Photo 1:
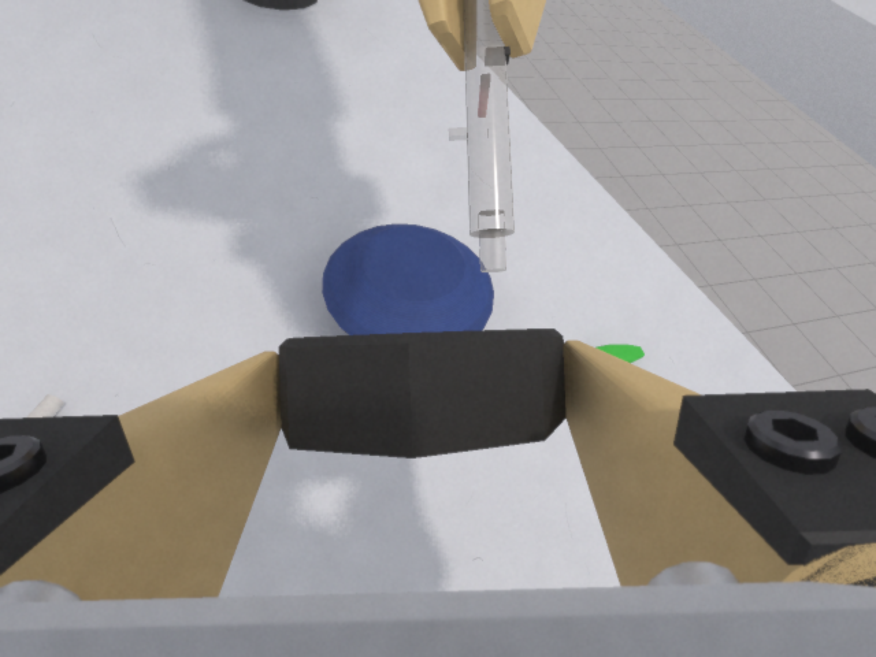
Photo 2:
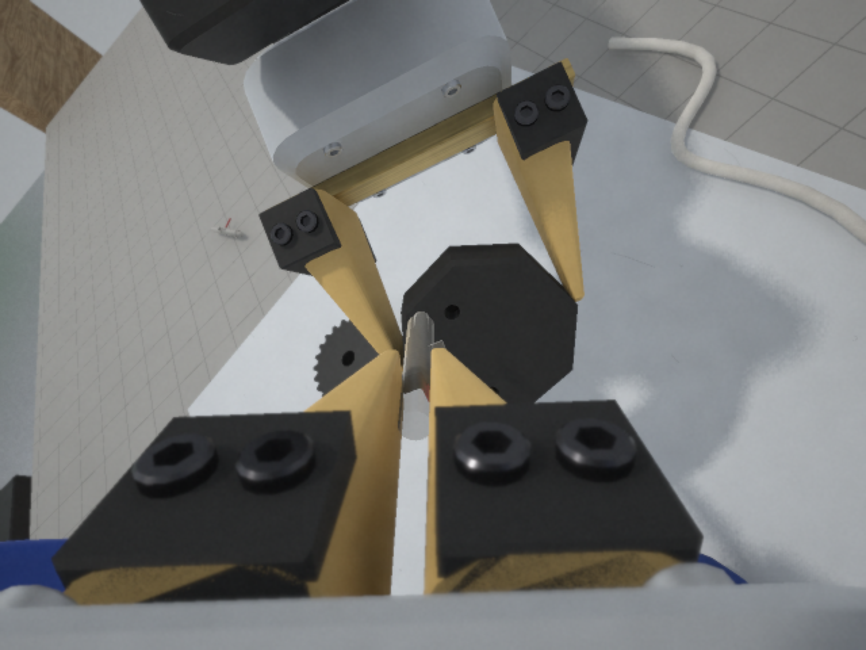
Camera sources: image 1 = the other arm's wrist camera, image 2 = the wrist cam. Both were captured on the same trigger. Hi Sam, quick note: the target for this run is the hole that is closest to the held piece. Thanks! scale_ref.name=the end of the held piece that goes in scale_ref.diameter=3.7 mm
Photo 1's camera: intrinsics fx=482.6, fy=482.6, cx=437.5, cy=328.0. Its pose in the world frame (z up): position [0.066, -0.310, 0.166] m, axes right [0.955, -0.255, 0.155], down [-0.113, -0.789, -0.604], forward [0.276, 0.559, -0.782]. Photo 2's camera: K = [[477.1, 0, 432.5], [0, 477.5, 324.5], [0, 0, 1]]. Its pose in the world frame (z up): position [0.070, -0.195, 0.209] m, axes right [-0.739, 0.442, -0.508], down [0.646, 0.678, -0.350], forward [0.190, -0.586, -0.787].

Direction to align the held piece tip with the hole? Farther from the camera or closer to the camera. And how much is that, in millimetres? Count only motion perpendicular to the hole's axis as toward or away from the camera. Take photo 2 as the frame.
farther, 2.1 mm

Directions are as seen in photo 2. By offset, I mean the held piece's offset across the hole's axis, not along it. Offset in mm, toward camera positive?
2.1 mm
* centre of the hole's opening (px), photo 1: (450, 331)
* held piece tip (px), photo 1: (493, 270)
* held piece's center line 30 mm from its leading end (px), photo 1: (485, 63)
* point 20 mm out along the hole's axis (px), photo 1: (445, 202)
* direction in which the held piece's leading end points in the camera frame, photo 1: [0.04, 1.00, -0.02]
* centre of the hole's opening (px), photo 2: (452, 312)
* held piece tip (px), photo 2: (421, 317)
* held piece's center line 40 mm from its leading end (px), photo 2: (416, 407)
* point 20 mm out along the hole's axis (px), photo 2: (455, 345)
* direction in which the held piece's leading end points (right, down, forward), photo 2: [0.00, -0.40, 0.92]
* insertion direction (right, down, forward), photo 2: [0.00, -0.40, 0.92]
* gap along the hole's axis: 8.5 mm
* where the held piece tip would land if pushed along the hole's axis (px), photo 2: (422, 305)
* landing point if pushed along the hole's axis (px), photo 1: (495, 329)

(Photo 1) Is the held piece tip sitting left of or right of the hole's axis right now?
right

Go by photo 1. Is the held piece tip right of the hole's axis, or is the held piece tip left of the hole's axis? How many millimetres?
right, 6.7 mm
